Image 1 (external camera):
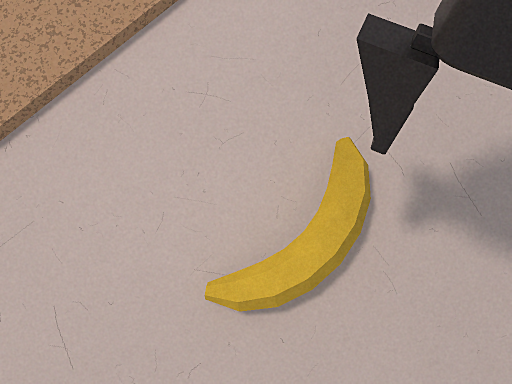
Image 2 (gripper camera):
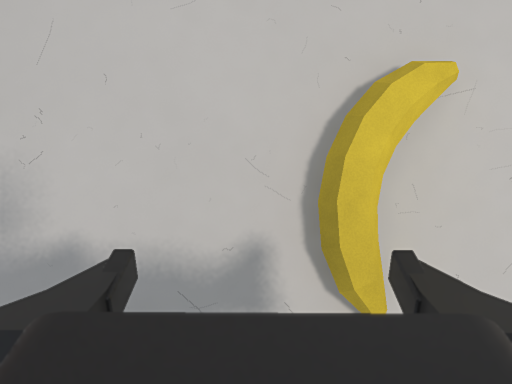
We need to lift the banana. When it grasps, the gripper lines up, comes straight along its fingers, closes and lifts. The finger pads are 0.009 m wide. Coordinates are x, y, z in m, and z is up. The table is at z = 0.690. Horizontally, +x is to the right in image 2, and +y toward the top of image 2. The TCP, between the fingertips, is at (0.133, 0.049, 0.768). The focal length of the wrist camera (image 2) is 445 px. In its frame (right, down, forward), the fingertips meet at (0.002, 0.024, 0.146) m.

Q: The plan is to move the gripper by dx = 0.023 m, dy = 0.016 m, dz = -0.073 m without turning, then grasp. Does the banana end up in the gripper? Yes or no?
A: Yes

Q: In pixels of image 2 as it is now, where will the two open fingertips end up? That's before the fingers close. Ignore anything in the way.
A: (225, 222) and (393, 223)

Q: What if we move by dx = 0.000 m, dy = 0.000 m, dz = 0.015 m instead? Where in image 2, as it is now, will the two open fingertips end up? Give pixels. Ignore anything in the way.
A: (122, 267) and (404, 268)

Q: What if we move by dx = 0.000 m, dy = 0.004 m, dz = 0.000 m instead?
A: (137, 252) and (389, 253)
